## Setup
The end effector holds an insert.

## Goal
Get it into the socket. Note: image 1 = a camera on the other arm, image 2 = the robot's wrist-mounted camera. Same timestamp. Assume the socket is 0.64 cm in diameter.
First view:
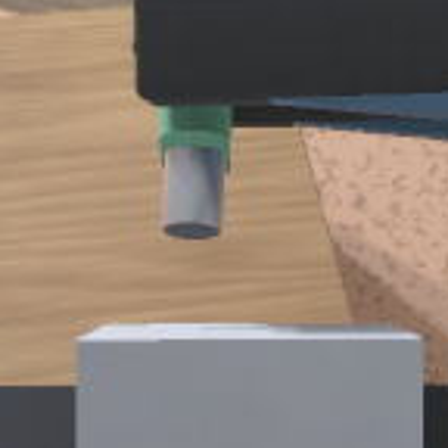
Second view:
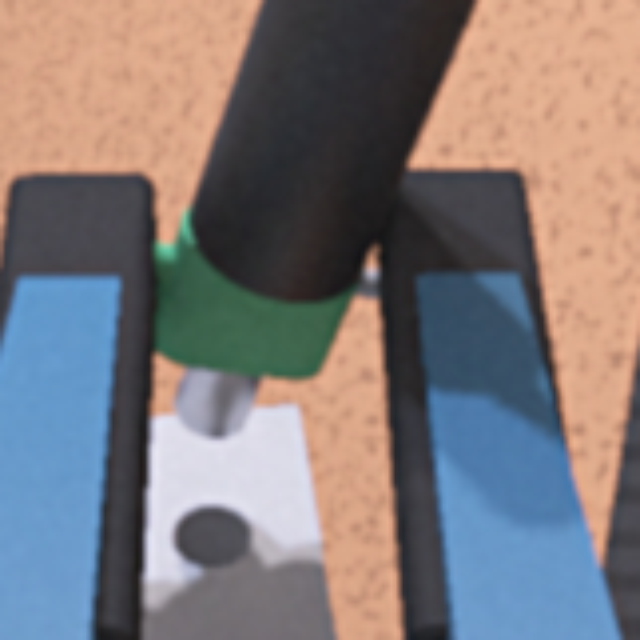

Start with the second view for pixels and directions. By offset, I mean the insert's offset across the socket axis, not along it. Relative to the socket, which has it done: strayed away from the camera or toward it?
away
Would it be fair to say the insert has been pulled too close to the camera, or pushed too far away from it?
pushed
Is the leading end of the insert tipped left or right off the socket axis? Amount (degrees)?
17 degrees left
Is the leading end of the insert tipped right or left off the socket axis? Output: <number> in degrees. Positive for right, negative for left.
-17
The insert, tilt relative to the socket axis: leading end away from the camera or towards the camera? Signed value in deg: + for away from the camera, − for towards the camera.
1
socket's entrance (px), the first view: (235, 327)
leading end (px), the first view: (191, 231)
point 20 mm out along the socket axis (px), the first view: (234, 122)
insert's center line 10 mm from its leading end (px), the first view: (196, 135)
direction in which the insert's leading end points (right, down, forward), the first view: [-0.04, 0.97, -0.24]
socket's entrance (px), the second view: (212, 535)
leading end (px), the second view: (209, 411)
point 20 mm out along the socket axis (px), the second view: (205, 352)
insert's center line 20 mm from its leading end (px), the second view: (281, 226)
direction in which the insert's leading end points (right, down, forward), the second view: [-0.26, 0.75, 0.60]
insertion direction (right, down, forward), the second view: [0.03, 0.79, 0.61]
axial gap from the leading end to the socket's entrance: 9.5 mm
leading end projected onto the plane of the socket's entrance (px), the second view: (212, 494)
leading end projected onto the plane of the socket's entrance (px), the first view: (192, 327)
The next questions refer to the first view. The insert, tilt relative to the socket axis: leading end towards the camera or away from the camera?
towards
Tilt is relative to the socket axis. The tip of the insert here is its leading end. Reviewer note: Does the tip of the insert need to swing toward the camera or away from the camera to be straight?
The tip needs to swing 16° away from the camera.
